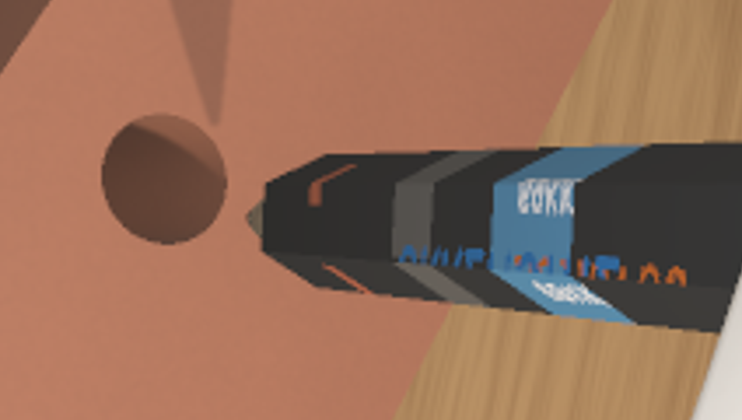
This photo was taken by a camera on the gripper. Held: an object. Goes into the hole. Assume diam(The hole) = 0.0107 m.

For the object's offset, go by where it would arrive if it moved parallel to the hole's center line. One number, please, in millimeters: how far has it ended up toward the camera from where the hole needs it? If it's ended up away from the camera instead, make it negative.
-3.5 mm

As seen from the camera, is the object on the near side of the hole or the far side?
far

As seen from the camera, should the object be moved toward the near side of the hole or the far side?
near

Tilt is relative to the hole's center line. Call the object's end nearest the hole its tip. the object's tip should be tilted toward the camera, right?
yes

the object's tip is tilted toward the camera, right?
no

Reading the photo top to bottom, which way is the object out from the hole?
Toward the bottom

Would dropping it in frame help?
No

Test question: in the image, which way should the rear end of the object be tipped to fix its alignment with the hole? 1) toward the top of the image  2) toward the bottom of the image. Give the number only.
1

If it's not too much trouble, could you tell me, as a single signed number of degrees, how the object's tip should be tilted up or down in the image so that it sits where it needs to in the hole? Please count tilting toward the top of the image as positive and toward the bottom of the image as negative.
-2°

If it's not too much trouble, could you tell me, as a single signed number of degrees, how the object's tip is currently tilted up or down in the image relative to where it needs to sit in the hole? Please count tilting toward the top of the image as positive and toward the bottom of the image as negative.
+2°
